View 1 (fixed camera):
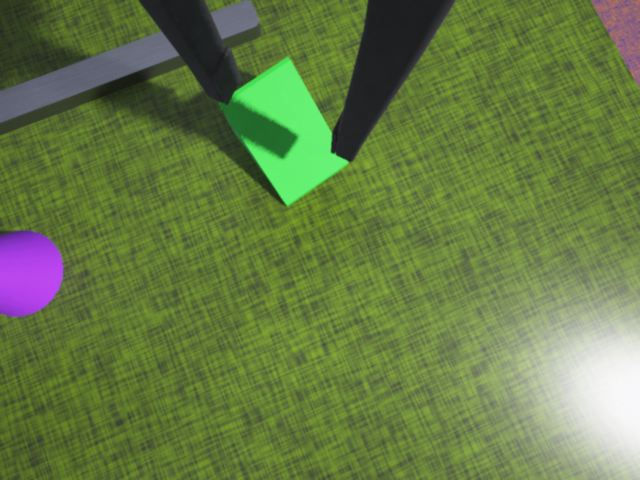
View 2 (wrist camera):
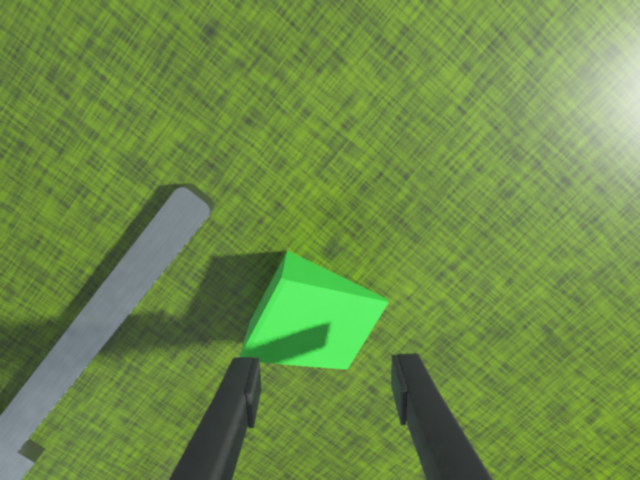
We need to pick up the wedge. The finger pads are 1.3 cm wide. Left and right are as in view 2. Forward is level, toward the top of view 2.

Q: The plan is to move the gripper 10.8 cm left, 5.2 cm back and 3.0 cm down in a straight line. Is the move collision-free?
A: Yes
